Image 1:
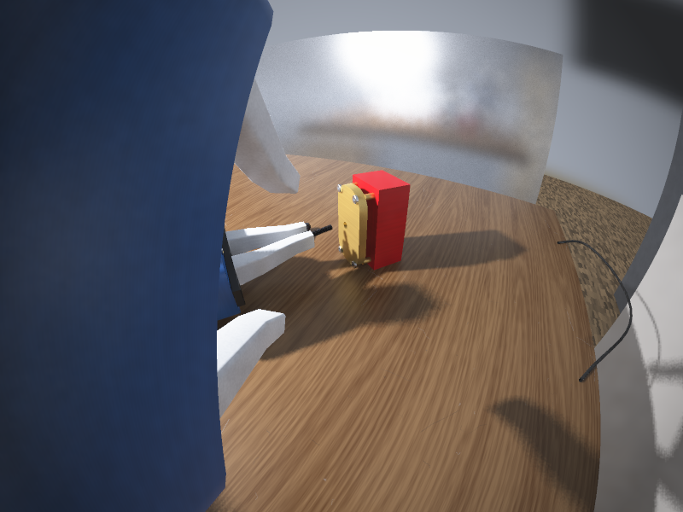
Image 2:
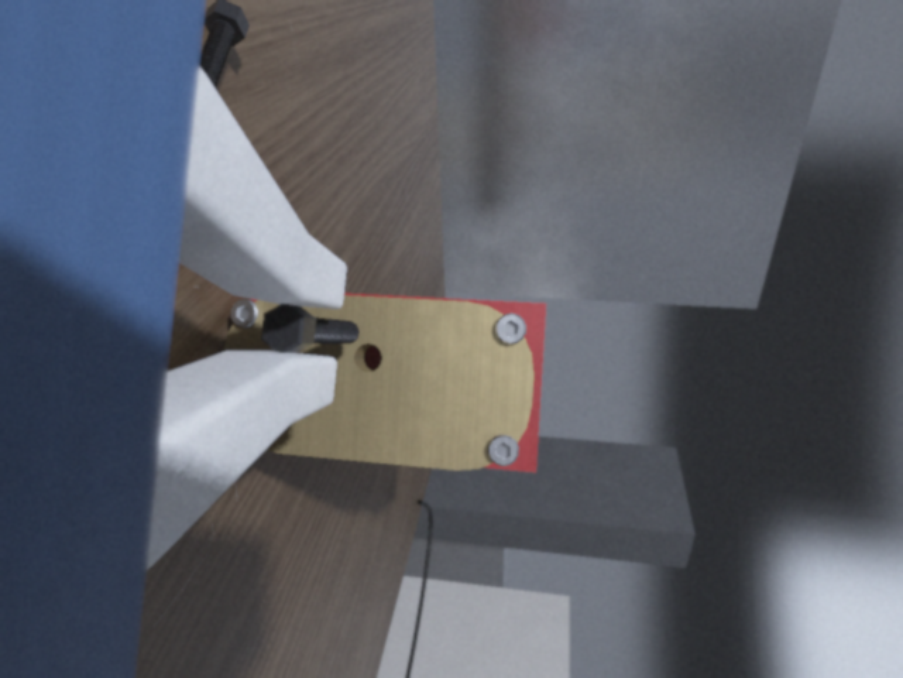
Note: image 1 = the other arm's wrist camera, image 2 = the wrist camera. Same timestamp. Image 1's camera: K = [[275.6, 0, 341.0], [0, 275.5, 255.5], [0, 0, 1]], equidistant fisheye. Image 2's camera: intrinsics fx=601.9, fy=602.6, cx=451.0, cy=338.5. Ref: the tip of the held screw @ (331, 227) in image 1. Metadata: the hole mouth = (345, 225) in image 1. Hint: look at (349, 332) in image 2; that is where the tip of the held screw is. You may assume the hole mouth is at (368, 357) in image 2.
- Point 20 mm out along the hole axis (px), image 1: (324, 230)
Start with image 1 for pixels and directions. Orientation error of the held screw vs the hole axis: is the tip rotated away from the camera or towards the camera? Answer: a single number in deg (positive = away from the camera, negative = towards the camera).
-3
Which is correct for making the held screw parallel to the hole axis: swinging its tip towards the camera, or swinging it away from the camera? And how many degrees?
Away, 3°
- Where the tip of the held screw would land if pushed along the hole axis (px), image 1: (342, 224)
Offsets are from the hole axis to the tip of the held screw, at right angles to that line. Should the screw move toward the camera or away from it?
toward
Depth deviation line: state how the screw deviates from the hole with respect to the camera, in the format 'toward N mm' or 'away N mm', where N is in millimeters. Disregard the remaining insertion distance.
away 5 mm
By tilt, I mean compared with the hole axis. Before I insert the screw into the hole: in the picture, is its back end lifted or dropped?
Dropped
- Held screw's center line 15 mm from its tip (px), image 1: (315, 233)
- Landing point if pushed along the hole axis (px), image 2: (364, 334)
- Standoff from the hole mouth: 11 mm
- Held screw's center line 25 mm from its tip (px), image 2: (286, 328)
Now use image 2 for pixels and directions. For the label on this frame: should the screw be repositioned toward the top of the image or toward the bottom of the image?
Bottom
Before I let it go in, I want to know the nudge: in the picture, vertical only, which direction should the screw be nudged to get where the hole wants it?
Down
